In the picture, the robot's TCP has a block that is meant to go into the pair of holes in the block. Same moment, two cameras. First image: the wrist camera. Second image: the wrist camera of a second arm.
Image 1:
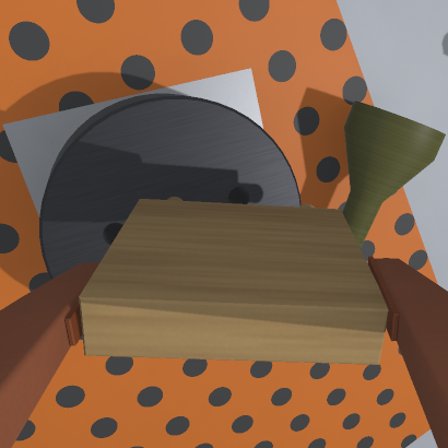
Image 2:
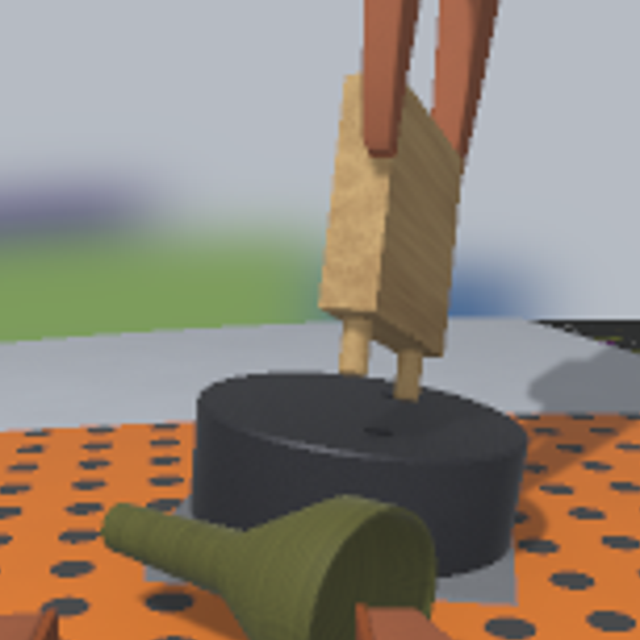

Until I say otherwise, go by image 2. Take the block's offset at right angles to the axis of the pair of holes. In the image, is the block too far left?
Yes
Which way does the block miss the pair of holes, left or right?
left
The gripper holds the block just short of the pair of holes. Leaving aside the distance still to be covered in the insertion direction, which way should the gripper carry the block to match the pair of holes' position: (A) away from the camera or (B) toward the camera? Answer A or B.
A
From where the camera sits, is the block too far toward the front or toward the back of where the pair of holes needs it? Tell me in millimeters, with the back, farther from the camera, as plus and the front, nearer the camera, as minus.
-17 mm
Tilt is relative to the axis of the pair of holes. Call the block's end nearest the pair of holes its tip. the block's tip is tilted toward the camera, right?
yes
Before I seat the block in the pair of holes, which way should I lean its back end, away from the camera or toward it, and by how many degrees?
Toward the camera, by 19 degrees.
